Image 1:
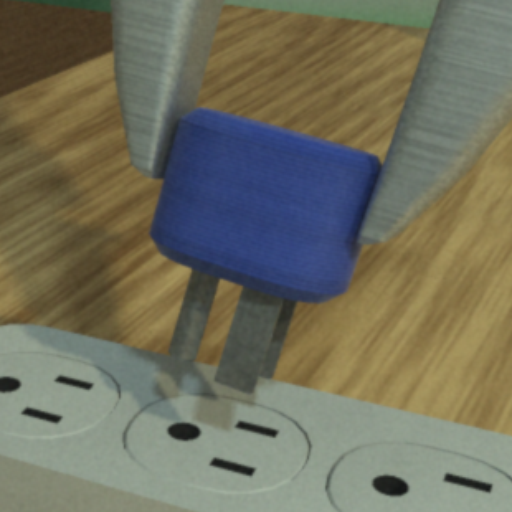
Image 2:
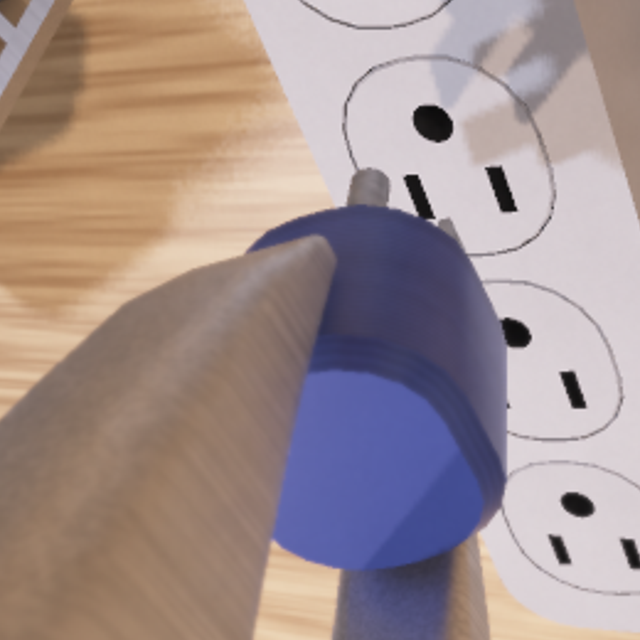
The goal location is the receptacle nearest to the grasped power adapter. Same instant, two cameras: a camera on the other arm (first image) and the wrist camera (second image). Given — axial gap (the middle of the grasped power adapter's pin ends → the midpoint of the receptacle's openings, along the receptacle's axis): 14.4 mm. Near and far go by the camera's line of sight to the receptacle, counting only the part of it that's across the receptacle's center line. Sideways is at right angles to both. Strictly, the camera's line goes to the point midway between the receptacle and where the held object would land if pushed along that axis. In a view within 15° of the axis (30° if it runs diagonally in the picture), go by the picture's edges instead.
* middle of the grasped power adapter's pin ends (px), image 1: (214, 369)
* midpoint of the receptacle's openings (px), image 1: (216, 439)
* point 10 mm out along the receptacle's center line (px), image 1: (220, 389)
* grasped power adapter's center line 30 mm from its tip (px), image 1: (270, 189)
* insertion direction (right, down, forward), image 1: [-0.01, 0.86, 0.52]
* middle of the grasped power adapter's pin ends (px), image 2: (390, 218)
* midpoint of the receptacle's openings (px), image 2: (447, 161)
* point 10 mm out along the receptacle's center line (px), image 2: (418, 202)
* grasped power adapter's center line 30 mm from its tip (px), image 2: (361, 404)
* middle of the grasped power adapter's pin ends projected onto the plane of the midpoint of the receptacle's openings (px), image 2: (434, 157)
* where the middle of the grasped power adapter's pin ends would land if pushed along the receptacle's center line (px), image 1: (208, 443)
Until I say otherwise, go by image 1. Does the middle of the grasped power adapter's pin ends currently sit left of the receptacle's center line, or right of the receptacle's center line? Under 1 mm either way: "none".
left
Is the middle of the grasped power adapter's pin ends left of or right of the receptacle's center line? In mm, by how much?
left, 1.3 mm
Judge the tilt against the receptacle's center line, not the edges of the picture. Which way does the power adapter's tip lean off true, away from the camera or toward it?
Toward
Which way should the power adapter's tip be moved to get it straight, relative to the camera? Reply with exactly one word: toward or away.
away
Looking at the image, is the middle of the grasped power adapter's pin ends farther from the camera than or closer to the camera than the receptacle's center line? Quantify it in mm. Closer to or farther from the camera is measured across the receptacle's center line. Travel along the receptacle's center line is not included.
closer, 1.3 mm
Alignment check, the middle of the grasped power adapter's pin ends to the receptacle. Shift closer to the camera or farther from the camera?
farther
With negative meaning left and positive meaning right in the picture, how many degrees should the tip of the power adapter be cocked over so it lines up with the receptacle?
12.0°
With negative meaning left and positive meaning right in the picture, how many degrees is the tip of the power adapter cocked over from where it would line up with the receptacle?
-12.0°
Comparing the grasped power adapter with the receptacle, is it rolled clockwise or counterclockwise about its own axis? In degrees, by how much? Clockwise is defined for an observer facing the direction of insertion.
counterclockwise, 0.5 degrees
